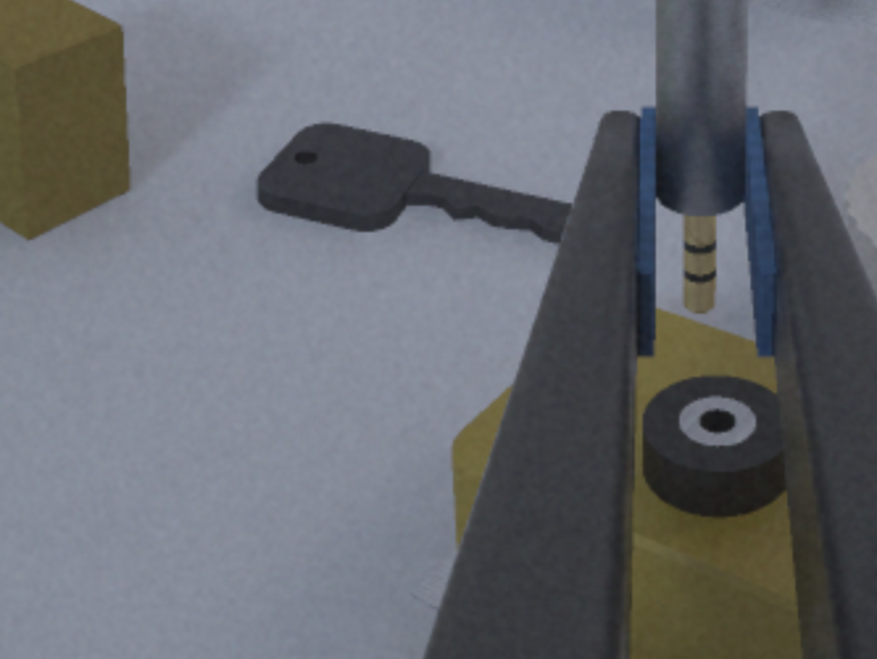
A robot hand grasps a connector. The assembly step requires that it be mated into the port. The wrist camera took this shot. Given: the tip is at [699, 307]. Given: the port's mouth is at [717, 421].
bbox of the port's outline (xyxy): [698, 409, 736, 433]
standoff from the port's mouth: 16.4 mm
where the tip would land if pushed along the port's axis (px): [698, 433]
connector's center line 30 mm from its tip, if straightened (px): [701, 55]
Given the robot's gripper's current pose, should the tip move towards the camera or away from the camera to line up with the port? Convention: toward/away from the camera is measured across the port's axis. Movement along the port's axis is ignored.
away
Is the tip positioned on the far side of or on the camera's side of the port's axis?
camera's side
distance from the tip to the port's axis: 3.1 mm
